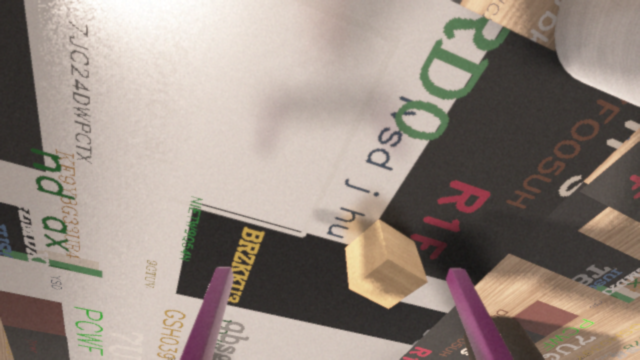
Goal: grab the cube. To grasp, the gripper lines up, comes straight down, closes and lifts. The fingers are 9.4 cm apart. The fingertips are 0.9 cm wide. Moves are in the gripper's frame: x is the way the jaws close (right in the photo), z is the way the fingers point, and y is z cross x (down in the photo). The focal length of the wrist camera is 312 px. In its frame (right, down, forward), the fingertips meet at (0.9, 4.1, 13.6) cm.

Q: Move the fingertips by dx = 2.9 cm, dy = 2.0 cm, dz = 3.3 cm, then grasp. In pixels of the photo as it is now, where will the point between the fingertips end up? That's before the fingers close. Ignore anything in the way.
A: (386, 249)

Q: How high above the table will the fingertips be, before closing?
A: 2.2 cm

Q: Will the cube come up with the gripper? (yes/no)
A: no
